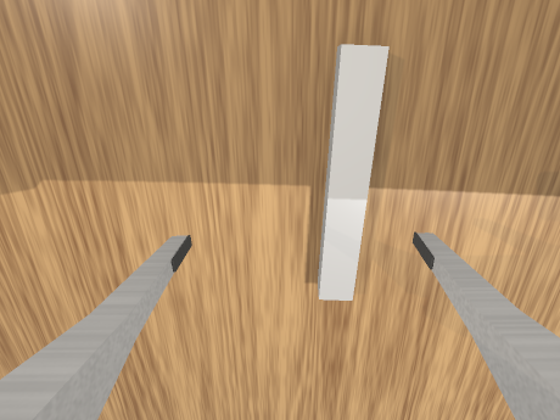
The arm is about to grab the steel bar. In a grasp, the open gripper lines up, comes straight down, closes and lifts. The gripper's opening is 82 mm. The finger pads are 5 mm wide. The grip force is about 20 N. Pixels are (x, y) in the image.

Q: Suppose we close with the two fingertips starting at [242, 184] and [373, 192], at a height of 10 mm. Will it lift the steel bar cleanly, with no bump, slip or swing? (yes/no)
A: yes
